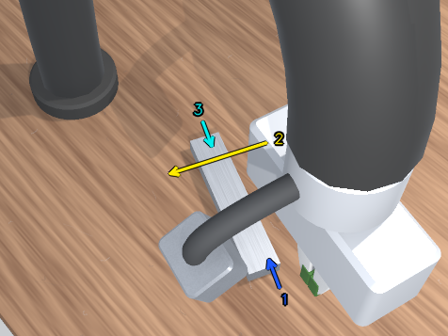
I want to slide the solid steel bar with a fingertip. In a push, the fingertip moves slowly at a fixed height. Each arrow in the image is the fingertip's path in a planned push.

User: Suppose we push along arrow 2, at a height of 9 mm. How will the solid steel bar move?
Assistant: It slides, and turns counterclockwise by about 40° (seen from above).
